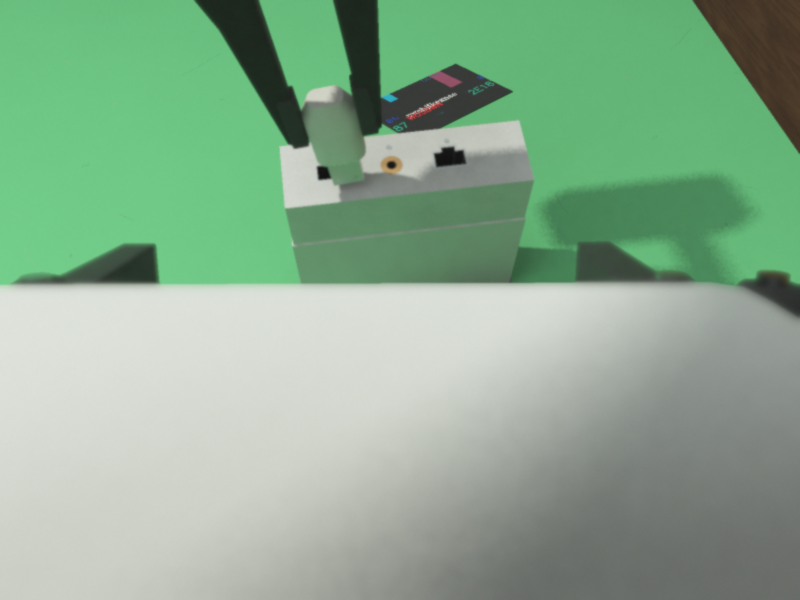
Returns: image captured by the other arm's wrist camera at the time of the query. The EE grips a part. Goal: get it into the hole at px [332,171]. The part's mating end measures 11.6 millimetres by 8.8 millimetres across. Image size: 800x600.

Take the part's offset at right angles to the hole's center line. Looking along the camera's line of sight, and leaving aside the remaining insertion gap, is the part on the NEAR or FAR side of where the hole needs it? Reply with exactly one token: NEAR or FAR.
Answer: NEAR
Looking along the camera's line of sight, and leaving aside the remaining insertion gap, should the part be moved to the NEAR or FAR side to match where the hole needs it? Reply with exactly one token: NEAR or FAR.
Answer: FAR
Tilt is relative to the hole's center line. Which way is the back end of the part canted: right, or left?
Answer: It's canted left.
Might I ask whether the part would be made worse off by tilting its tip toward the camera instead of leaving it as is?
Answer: Yes
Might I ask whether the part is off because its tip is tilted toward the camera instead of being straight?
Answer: Yes
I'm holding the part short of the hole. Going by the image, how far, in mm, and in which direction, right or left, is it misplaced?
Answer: 6 mm, right
